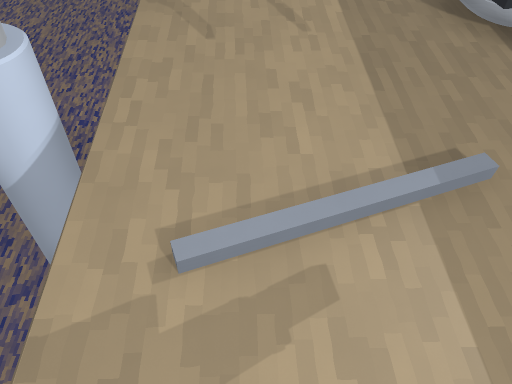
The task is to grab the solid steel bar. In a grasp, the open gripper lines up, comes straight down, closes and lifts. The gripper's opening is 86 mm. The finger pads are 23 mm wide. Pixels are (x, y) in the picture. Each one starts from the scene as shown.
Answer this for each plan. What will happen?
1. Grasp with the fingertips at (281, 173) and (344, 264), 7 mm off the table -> It's held firmly, and lifts cleanly.
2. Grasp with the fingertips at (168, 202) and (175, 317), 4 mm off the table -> It swings in the fingers, since they grip too far from its center of mass.
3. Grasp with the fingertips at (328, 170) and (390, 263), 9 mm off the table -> It's held firmly, and lifts cleanly.
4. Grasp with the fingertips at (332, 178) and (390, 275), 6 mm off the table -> It's held firmly, and lifts cleanly.
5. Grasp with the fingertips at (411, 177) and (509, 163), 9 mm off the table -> A finger hits the solid steel bar on the way in.
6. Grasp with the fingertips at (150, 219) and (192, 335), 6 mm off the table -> It swings in the fingers, since they grip too far from its center of mass.
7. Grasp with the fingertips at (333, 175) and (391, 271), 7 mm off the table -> It's held firmly, and lifts cleanly.
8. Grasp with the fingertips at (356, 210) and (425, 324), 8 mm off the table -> A finger hits the solid steel bar on the way in.
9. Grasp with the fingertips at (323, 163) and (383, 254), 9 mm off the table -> It's held firmly, and lifts cleanly.
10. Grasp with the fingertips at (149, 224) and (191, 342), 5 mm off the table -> It swings in the fingers, since they grip too far from its center of mass.
